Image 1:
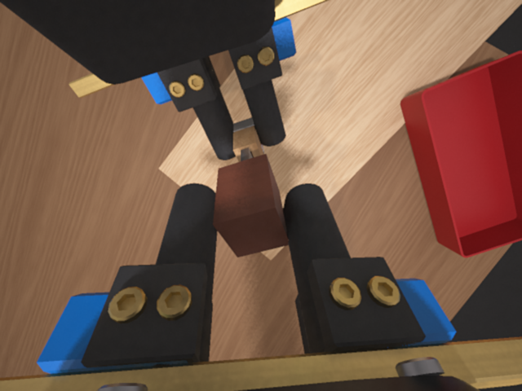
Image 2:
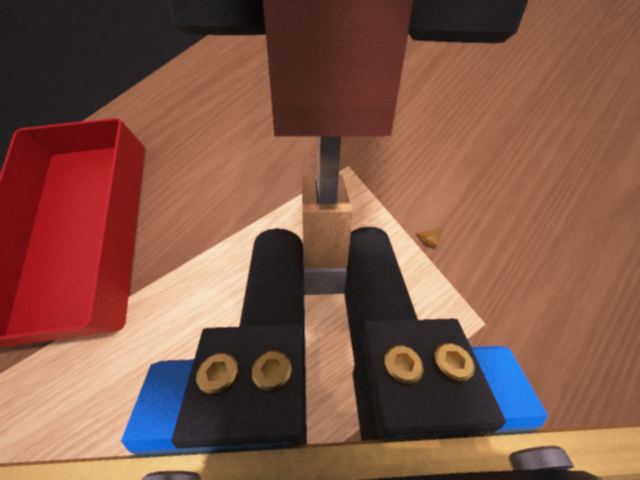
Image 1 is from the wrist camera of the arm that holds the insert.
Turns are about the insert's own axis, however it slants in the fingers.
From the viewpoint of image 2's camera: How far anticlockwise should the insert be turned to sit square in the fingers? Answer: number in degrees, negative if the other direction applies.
-21.3

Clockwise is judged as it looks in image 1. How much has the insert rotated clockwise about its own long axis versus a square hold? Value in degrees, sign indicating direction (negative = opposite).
-21.3

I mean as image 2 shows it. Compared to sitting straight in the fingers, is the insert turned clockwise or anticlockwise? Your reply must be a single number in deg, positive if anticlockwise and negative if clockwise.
21.3

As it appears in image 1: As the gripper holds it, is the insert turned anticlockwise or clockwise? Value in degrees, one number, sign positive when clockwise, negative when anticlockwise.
-21.3
